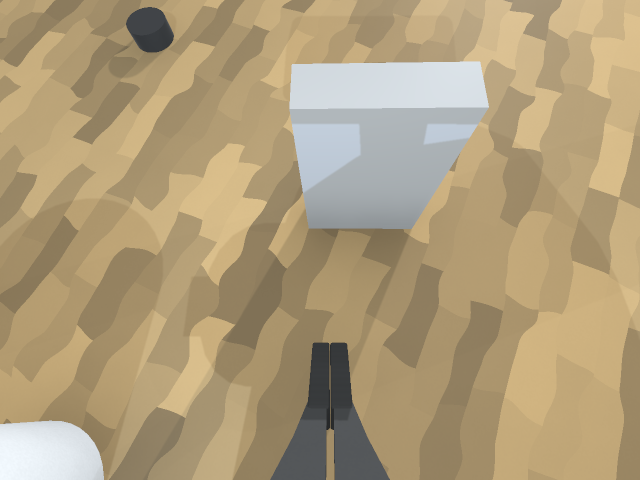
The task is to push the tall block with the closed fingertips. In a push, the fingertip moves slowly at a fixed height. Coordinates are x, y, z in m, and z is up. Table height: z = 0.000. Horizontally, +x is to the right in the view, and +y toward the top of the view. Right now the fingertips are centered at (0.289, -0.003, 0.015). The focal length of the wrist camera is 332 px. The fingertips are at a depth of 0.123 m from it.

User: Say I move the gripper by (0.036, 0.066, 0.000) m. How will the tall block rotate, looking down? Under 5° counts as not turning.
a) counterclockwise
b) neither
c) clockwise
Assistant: a
